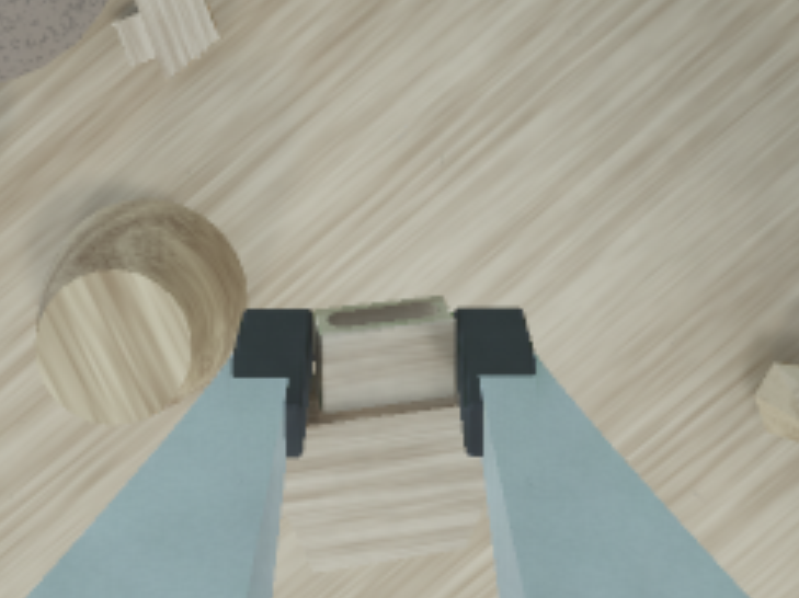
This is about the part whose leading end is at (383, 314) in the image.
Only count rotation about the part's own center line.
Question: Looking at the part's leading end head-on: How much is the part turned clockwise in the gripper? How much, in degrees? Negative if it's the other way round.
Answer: -12
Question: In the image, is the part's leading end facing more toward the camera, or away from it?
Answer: toward
